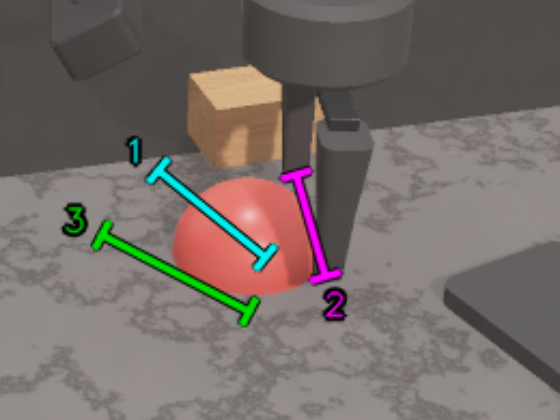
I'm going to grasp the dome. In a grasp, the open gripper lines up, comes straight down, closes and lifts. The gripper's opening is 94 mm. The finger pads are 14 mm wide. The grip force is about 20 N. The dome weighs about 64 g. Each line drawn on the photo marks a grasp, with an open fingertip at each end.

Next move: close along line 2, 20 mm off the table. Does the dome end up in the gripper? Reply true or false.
false
